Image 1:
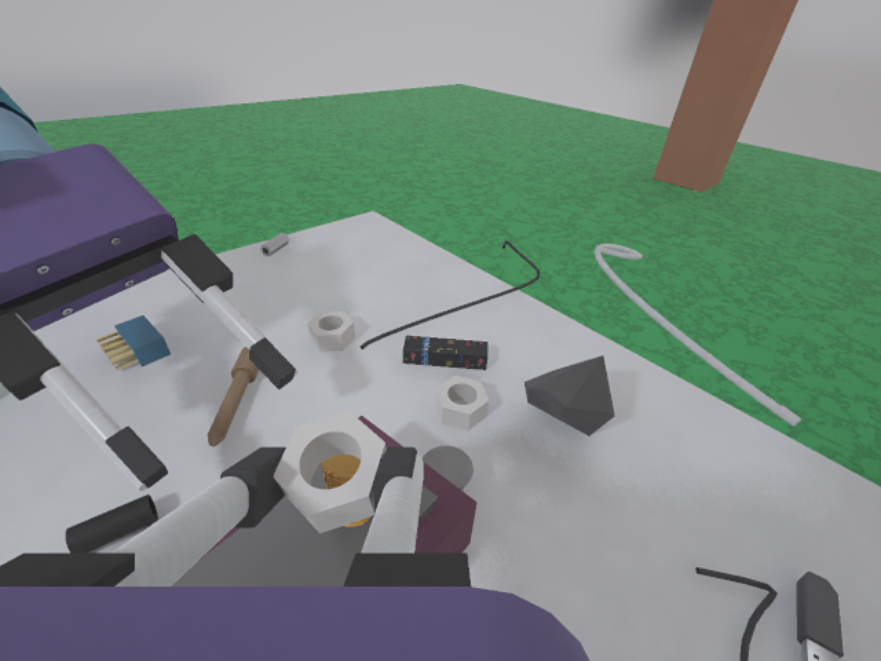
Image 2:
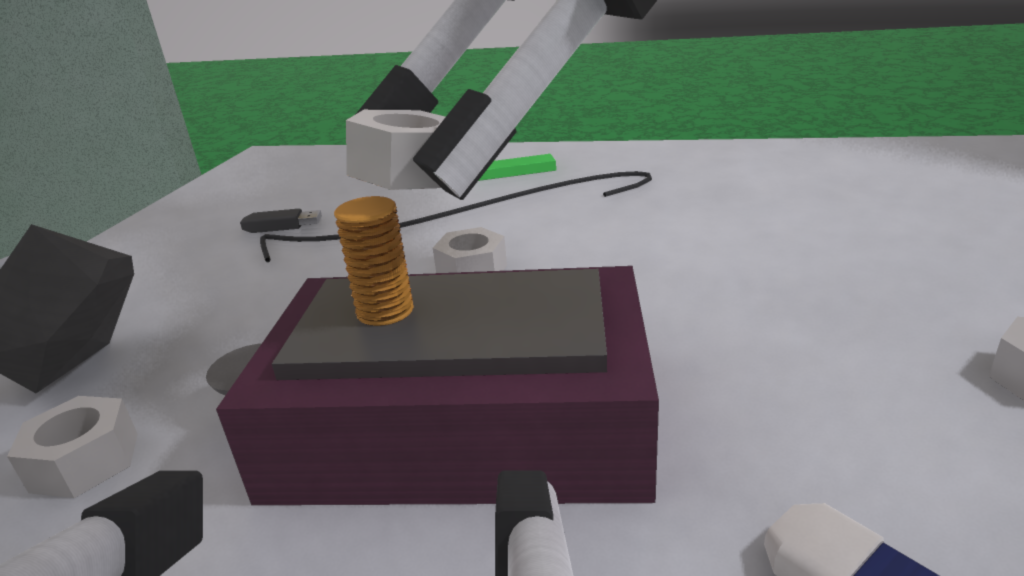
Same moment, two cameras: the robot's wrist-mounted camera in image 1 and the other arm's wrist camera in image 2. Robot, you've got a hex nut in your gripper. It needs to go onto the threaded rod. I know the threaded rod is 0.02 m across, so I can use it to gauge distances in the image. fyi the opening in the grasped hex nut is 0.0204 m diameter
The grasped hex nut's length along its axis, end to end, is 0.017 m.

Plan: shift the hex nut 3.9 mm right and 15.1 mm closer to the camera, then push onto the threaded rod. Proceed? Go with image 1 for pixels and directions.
No. That move goes the wrong way. Swing the hex nut's tail end 5° right and 9° farther from the camera, pivoting on its bottom. Move the hex nut 3.9 mm right and 15.1 mm farther from the camera. Then slide it straight on.

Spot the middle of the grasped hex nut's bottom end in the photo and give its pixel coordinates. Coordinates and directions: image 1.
(339, 480)

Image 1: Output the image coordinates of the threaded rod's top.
(346, 454)

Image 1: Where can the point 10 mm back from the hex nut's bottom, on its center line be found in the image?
(334, 468)

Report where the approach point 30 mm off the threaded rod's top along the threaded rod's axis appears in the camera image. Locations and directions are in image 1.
(339, 402)

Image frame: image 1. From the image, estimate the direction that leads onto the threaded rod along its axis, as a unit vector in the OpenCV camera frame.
[-0.04, 0.79, 0.61]

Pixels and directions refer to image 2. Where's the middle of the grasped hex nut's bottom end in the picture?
(404, 174)

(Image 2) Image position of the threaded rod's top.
(364, 206)

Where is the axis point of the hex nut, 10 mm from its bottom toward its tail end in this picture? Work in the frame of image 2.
(405, 143)

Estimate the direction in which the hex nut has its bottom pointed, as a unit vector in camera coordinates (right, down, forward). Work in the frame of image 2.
[-0.09, 0.90, 0.42]

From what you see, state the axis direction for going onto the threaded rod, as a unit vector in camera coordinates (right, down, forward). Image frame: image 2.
[0.08, 0.87, 0.48]

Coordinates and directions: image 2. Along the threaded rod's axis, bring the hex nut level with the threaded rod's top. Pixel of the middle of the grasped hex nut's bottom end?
(407, 192)

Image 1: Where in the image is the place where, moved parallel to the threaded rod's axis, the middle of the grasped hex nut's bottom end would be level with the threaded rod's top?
(341, 490)

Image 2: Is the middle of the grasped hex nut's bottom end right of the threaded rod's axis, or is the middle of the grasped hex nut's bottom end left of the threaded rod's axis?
right

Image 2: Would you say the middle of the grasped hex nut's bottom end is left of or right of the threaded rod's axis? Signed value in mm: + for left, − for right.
-14.1

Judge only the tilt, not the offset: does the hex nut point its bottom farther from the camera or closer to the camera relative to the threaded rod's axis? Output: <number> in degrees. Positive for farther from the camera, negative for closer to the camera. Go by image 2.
-2
